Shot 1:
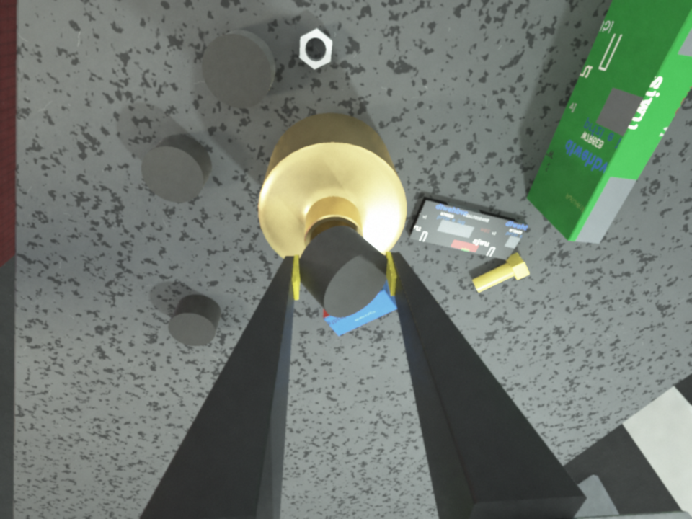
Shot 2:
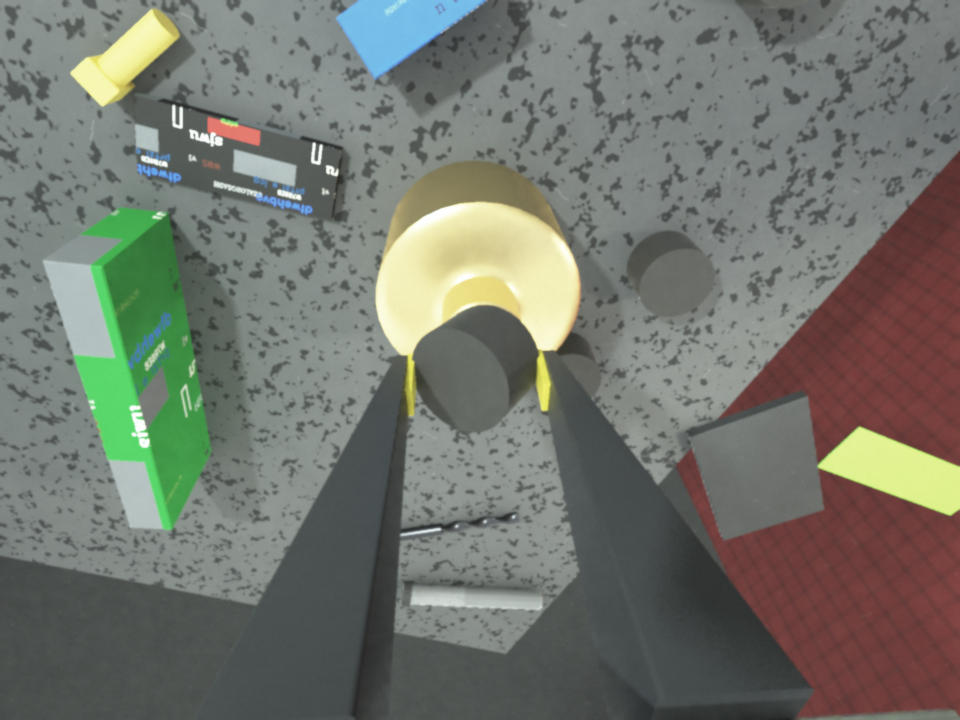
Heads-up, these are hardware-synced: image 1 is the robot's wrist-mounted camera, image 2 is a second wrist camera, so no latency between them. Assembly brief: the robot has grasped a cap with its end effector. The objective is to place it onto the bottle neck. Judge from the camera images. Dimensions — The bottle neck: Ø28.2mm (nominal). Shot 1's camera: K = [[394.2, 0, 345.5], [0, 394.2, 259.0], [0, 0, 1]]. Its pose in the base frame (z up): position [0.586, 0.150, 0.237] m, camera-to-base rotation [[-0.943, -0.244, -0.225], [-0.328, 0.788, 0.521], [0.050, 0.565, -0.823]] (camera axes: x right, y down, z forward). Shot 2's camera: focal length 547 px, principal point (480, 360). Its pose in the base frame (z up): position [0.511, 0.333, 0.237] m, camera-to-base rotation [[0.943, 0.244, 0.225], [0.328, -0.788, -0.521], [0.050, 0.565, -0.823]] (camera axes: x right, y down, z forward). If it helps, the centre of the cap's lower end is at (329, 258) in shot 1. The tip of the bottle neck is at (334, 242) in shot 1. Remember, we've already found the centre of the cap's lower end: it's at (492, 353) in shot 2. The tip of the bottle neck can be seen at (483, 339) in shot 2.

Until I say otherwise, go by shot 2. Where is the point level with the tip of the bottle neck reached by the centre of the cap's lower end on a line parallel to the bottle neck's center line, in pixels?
(490, 335)

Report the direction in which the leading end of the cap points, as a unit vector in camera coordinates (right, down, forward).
[0.50, -0.40, 0.77]

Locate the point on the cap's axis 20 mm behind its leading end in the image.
(460, 380)

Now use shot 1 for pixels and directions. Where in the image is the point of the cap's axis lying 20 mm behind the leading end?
(356, 284)

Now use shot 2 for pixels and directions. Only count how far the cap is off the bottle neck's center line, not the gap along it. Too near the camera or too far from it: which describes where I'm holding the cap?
Too near the camera.

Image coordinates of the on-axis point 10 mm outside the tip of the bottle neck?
(484, 356)

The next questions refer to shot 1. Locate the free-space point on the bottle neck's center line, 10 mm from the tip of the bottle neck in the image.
(334, 253)

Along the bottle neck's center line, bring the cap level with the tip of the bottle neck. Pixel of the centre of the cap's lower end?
(329, 244)

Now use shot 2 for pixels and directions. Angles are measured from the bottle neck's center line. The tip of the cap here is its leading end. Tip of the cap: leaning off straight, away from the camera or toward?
Away

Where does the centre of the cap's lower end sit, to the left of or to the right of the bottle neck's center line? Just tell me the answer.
right

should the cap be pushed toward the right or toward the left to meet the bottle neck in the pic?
toward the left
